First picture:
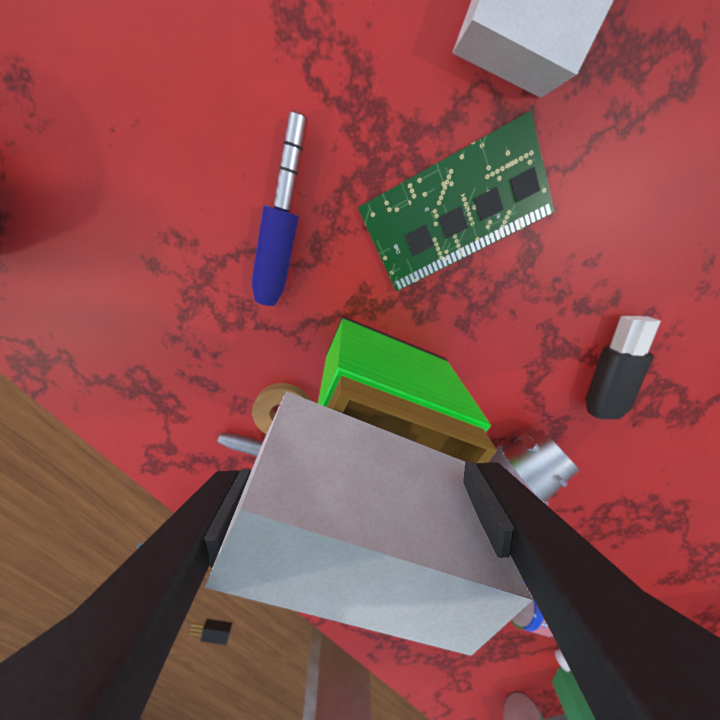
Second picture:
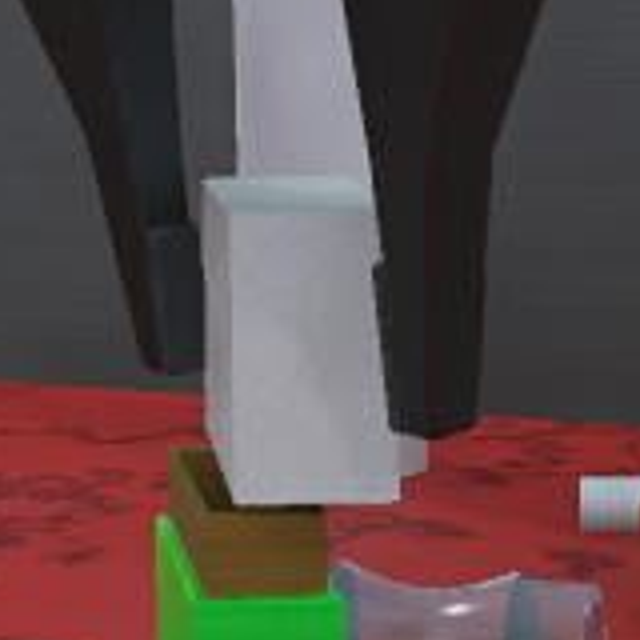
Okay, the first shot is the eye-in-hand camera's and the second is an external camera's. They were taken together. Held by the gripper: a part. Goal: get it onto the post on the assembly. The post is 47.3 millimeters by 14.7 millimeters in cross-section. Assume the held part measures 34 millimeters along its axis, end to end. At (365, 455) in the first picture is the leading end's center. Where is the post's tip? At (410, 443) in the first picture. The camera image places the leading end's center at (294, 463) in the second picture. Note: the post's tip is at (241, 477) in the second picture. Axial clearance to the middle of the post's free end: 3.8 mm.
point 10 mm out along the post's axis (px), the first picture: (416, 469)
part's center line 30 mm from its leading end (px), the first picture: (372, 569)
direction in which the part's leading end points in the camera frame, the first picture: [-0.02, -0.40, 0.92]
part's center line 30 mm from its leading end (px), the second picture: (290, 225)
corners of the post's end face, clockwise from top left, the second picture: (168, 446), (274, 443), (326, 513), (204, 516)
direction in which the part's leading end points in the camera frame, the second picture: [0.04, 0.99, 0.11]
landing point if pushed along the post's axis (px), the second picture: (295, 493)
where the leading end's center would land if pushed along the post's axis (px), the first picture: (365, 445)
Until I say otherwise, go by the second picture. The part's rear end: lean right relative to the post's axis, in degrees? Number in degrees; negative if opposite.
0.0
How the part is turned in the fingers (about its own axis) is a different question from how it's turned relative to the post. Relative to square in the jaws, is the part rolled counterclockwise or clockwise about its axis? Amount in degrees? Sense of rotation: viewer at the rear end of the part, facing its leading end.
clockwise, 27.0°
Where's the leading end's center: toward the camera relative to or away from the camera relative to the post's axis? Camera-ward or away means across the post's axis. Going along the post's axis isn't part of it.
toward
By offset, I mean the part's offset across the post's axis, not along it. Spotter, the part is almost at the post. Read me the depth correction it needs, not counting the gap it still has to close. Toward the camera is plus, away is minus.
-10 mm
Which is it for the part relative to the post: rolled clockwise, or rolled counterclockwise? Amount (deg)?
clockwise, 2.4°
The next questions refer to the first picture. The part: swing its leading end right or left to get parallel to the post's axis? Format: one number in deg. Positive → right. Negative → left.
0.0
